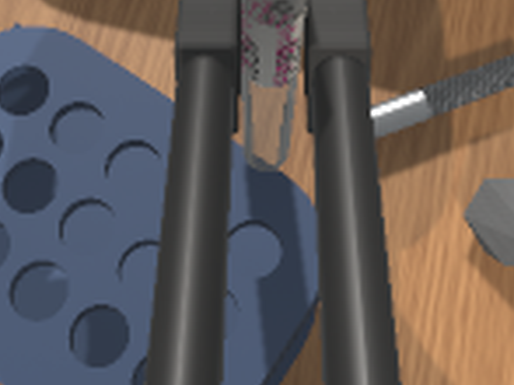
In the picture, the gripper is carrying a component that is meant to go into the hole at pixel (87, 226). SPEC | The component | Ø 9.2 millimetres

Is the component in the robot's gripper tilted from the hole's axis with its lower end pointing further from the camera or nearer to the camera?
Further

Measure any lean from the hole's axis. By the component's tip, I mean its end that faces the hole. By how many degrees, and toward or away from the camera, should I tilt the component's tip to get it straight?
2 degrees, toward the camera.

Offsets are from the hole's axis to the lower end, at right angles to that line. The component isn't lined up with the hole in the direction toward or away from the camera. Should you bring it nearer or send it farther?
Nearer

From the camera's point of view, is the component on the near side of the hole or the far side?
The far side.

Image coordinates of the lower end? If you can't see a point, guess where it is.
(265, 150)

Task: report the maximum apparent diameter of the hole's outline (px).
60

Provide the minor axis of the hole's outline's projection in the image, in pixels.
55

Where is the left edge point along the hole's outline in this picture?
(59, 234)

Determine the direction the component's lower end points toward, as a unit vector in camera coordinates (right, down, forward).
[-0.02, 0.47, 0.88]

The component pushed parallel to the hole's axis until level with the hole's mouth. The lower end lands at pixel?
(265, 153)

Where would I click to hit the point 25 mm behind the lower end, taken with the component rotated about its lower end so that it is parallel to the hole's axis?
(266, 104)
